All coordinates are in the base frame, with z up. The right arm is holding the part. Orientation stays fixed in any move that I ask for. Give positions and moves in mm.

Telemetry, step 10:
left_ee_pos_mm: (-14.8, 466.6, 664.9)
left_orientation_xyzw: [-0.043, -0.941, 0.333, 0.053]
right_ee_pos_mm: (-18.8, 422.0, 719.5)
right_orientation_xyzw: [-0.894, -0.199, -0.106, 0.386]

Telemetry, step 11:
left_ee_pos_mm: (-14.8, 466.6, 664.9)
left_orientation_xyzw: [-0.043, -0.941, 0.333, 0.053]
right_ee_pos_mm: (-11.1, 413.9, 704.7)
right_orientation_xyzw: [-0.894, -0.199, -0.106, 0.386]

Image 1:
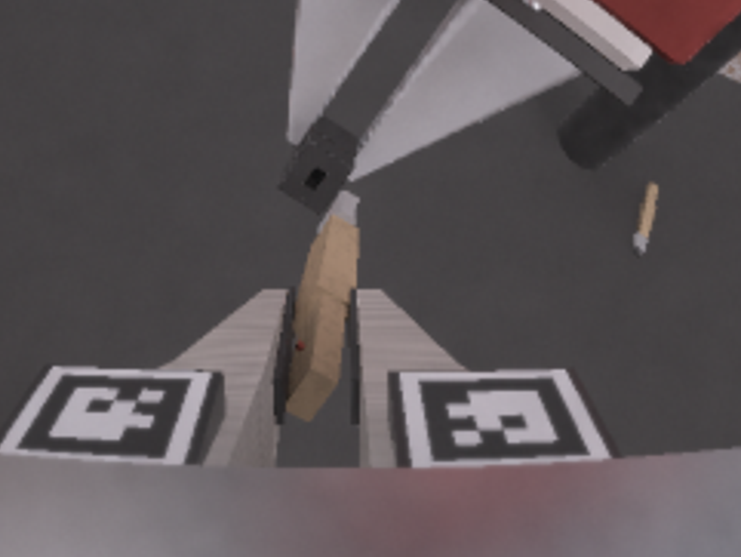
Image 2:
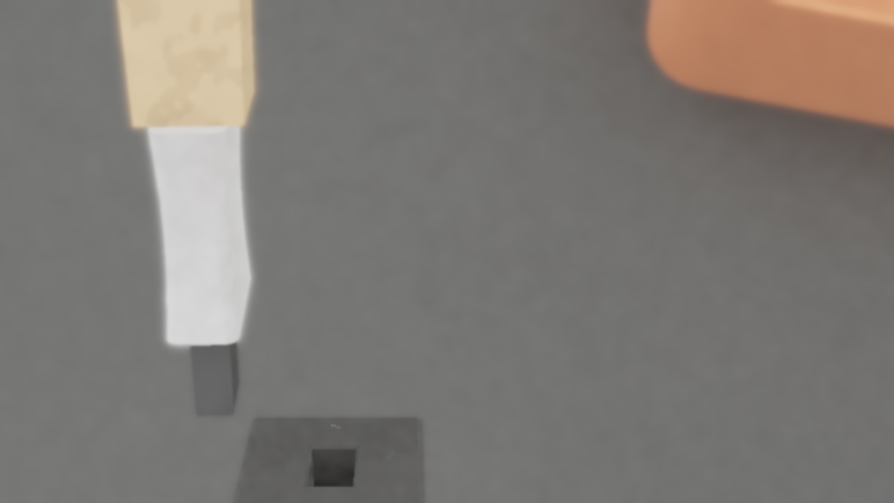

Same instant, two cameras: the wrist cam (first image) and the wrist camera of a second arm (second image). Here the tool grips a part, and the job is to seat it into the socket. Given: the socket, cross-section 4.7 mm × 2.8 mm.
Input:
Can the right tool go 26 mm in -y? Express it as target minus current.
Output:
(0.0, -26.0, 0.0)
